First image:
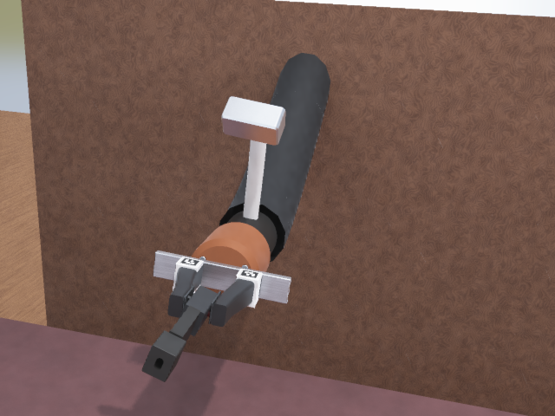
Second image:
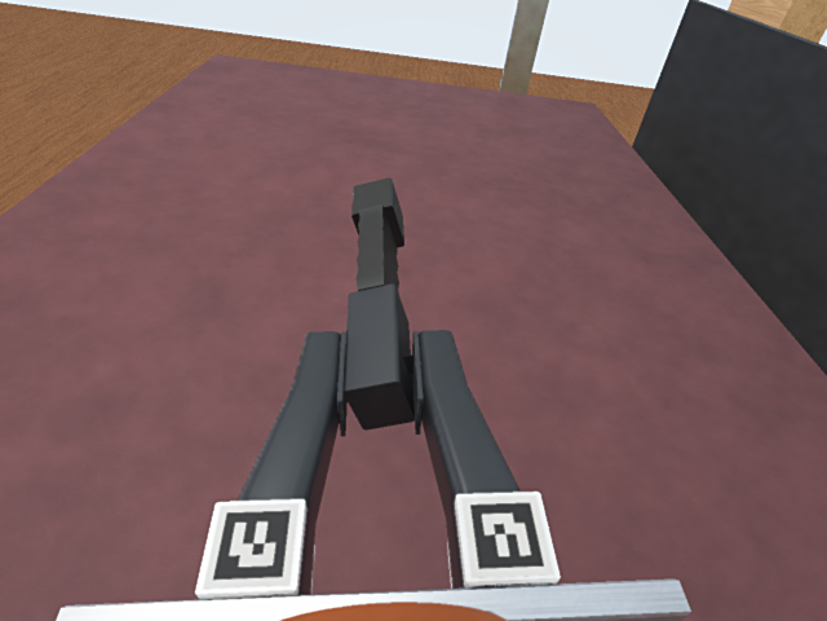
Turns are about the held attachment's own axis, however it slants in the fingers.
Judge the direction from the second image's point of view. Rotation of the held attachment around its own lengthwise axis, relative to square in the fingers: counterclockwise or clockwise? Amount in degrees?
15.5° counterclockwise
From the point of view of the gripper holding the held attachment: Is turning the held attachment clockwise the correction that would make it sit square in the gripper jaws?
Yes
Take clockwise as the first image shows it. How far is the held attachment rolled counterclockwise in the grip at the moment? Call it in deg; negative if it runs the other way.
-15.5
